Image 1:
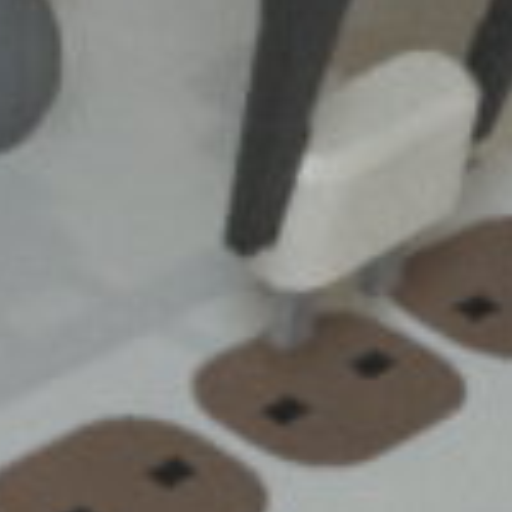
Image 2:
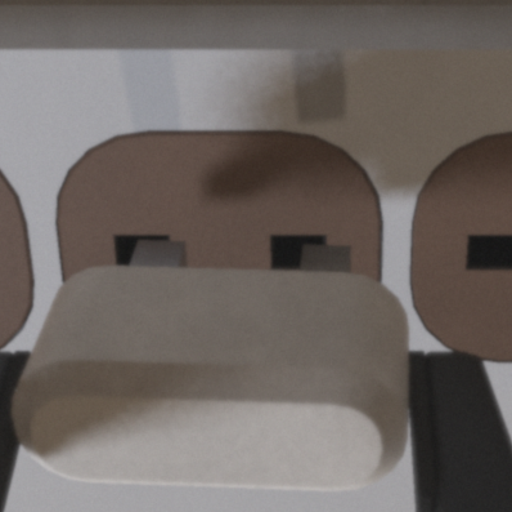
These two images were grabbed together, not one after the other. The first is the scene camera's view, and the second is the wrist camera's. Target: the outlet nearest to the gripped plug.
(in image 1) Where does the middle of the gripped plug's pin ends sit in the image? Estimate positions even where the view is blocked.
(333, 314)
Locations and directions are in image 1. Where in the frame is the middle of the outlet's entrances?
(329, 386)
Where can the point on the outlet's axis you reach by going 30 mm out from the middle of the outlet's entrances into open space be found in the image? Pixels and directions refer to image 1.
(357, 227)
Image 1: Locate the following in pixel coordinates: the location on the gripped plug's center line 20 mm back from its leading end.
(351, 212)
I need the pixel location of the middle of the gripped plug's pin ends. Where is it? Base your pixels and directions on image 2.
(245, 254)
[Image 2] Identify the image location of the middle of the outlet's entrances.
(220, 252)
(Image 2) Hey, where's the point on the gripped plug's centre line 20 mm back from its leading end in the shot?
(227, 337)
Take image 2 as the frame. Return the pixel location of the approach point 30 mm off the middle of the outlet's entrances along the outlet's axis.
(204, 366)
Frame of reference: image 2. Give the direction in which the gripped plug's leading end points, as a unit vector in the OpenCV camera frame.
[0.06, -0.56, 0.82]
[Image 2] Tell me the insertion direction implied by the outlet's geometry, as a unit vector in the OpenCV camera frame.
[0.00, -0.52, 0.85]
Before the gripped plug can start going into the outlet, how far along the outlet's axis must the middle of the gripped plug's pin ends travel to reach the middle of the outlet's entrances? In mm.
10 mm
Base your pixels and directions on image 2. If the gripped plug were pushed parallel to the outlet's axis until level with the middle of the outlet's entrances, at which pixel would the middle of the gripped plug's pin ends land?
(248, 221)
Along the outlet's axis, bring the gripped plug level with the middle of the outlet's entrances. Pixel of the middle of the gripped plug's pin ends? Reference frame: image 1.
(324, 364)
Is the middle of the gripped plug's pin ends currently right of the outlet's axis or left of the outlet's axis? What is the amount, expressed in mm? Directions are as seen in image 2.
3 mm right
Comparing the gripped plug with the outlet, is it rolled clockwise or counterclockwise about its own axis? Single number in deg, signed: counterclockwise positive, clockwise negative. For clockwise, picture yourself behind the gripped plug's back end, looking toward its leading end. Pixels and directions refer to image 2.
0.0
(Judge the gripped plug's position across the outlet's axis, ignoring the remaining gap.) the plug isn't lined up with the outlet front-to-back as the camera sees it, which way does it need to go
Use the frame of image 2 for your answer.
back, away from the camera
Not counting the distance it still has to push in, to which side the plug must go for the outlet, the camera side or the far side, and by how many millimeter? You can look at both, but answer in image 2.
To the far side, 5 mm.
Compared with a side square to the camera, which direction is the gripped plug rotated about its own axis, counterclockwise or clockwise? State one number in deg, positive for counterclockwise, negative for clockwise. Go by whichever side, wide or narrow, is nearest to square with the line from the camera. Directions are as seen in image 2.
12.3
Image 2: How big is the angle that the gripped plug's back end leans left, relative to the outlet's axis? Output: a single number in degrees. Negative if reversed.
2.9
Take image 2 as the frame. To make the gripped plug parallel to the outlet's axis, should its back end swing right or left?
Right
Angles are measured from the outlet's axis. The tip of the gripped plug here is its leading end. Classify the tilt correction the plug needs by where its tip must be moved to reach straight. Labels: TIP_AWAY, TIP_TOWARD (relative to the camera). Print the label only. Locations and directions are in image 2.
TIP_AWAY
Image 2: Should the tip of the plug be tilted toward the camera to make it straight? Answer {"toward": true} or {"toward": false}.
{"toward": false}
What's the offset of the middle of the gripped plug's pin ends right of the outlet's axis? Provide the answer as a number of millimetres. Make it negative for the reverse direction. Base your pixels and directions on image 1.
-2
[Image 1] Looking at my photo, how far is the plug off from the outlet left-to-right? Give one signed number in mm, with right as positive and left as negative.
-2 mm
